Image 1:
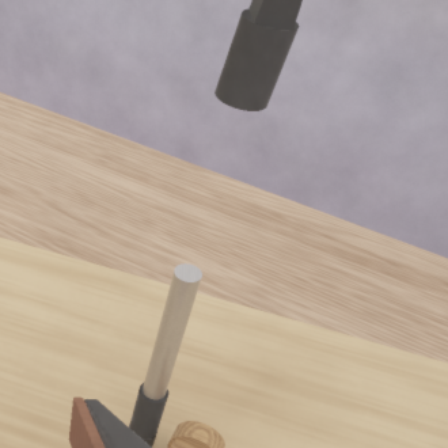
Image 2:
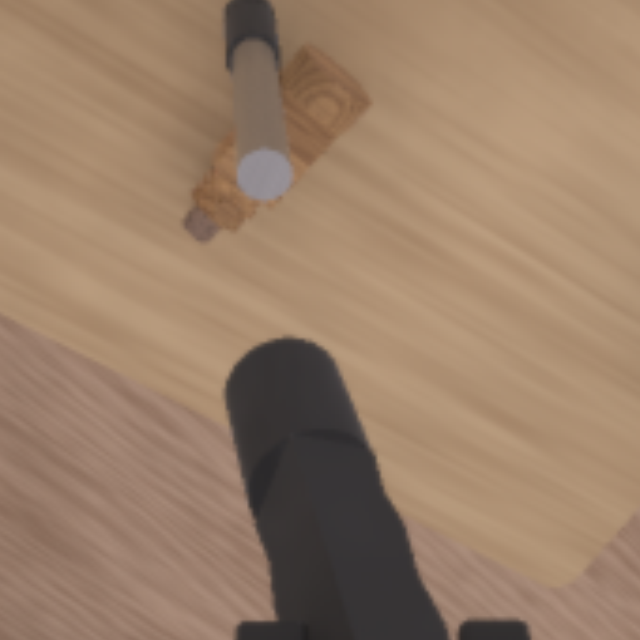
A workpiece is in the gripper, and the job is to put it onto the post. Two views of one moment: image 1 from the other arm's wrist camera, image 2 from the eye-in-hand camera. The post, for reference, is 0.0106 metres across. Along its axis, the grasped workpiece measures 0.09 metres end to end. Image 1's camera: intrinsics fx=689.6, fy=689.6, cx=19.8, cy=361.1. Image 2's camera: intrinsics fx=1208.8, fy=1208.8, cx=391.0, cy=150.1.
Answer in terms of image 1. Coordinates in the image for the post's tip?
(188, 272)
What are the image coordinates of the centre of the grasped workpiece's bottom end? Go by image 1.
(240, 99)
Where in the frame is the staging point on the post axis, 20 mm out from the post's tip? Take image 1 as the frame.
(200, 230)
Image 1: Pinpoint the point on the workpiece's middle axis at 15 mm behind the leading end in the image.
(259, 48)
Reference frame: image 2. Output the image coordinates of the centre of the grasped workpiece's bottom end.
(283, 388)
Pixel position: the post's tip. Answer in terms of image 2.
(264, 175)
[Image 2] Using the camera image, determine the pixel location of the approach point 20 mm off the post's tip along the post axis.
(269, 220)
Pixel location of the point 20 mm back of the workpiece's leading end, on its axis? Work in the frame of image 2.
(309, 473)
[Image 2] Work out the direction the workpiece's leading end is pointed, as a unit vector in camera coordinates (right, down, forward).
[-0.24, -0.33, 0.91]
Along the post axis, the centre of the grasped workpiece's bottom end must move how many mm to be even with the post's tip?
70.0 mm
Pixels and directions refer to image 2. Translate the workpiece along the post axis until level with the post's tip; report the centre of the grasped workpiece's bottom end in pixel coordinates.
(263, 182)
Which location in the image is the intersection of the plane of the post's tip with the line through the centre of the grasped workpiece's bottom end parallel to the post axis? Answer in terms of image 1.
(189, 275)
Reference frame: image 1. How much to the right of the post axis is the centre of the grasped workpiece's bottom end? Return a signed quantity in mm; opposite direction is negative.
0.7
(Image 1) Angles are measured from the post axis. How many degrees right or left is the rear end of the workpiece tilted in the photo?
4° right.
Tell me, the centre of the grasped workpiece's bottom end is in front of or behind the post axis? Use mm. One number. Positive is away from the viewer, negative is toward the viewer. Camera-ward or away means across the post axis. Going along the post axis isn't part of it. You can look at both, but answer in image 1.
-1.4
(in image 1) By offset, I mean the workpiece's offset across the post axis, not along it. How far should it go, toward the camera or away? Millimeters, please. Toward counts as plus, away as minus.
-1.4 mm
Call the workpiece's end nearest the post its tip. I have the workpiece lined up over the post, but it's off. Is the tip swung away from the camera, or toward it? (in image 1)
Toward the camera.
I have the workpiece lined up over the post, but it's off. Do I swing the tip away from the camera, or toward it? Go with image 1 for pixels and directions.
Away from the camera.
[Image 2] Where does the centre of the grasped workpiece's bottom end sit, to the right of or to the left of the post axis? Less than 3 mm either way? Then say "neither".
neither
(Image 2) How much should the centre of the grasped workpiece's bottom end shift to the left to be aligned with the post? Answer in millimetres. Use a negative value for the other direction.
-0.3
